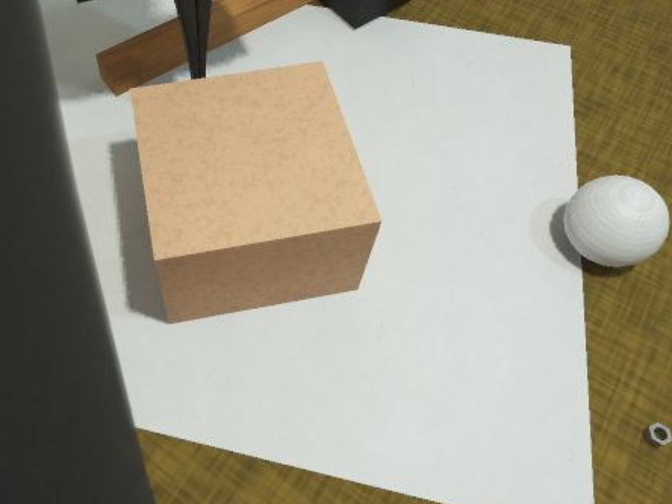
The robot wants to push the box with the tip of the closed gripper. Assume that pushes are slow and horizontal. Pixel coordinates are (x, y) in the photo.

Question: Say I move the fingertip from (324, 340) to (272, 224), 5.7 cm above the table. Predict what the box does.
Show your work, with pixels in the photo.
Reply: In the photo, it goes mostly up.
The center of mass is at (246, 191). Projected to the push's height, it's at (246, 170).
The push's line passes through the center of mass.
Pushing up, through the center of mass, slides it with almost no turn.
Answer: It slides along with almost no turn.
